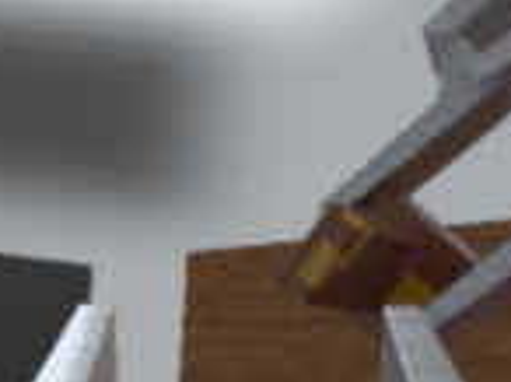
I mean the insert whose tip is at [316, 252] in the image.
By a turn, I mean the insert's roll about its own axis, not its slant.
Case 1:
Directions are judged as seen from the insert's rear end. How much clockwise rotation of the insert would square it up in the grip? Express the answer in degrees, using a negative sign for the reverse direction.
-8
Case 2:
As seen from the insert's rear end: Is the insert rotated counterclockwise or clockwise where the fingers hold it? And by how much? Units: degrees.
8° clockwise
